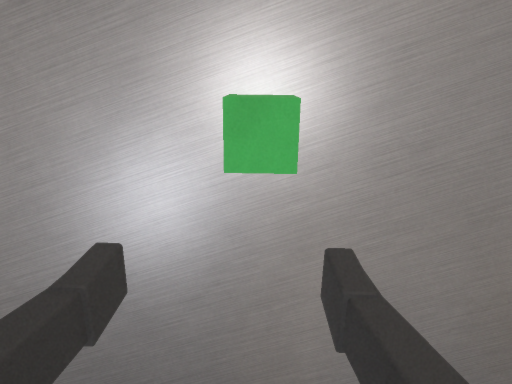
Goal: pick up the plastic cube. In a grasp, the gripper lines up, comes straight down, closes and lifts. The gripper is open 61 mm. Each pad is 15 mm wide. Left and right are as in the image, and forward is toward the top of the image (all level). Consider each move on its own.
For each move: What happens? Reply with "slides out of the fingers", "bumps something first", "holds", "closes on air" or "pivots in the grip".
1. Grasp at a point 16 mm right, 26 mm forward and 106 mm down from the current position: holds
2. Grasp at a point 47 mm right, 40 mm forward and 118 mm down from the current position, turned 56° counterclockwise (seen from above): bumps something first
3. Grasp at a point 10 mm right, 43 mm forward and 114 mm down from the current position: holds
